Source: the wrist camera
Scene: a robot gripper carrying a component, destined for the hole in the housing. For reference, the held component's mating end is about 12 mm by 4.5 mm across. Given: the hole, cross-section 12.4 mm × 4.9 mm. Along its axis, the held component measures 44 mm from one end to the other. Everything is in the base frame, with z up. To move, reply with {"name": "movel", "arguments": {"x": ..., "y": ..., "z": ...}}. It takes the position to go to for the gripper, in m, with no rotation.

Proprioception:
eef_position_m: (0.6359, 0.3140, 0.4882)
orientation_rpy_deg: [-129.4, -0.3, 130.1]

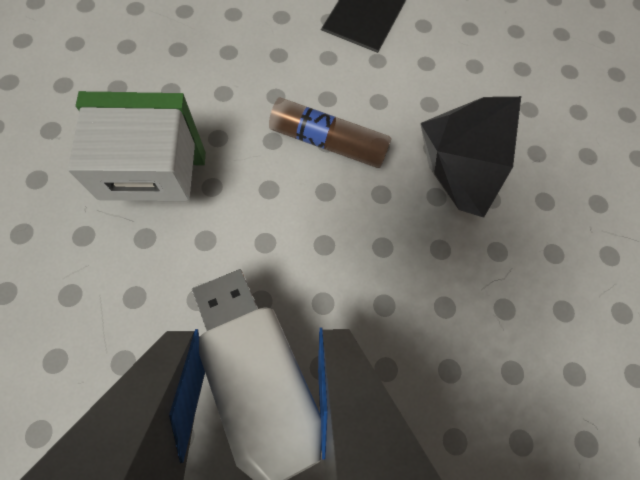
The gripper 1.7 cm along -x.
{"name": "movel", "arguments": {"x": 0.6189, "y": 0.3140, "z": 0.4882}}
